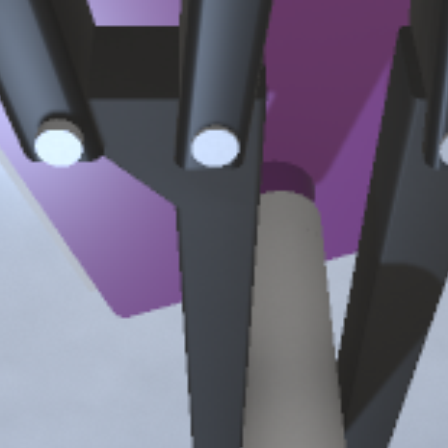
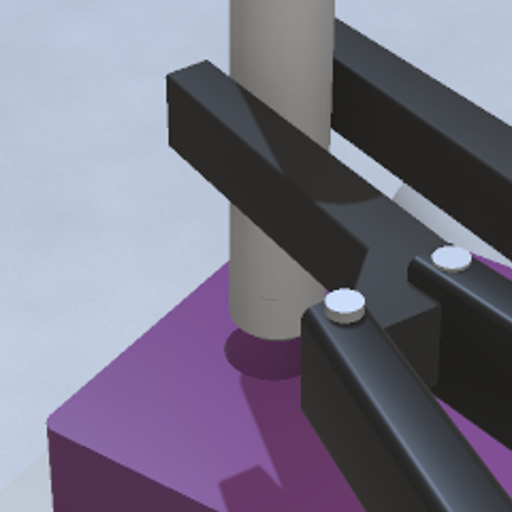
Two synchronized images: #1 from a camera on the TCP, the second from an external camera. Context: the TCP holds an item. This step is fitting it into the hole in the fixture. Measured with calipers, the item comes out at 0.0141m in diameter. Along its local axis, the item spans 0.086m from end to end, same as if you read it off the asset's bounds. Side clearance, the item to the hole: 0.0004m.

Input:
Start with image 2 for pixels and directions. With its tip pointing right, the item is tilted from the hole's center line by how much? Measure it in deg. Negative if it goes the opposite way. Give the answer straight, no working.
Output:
0
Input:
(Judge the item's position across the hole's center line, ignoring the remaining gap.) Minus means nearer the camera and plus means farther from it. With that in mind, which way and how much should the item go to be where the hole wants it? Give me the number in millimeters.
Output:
+1.5 mm
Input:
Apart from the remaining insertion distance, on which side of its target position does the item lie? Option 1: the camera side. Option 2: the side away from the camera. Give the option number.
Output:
1
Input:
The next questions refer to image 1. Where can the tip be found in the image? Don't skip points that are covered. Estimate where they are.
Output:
(277, 215)
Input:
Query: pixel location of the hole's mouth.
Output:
(272, 195)
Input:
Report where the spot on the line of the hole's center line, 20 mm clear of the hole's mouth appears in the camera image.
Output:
(278, 278)
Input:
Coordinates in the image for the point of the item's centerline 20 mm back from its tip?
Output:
(283, 303)
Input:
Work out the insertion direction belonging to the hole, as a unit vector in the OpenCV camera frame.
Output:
[0.00, -0.79, 0.62]
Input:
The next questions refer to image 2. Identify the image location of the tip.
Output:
(276, 320)
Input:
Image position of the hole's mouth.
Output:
(273, 349)
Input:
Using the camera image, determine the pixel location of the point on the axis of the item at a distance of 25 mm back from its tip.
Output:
(278, 183)
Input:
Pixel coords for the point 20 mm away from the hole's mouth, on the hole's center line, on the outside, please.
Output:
(274, 244)
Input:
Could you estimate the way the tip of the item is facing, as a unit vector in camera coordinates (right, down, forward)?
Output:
[0.09, 0.77, 0.63]
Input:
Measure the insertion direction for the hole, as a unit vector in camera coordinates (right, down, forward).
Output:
[0.09, 0.77, 0.63]
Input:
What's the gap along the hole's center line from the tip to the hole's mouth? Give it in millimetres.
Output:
6.9 mm
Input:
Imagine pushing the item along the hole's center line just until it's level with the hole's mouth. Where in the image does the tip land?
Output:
(276, 355)
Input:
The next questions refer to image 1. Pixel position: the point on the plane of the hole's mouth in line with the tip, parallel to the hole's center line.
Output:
(275, 188)
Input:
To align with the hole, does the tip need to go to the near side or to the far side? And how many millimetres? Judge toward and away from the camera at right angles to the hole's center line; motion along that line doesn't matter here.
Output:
far side, 1.5 mm
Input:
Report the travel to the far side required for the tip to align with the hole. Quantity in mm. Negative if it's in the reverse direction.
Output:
1.5
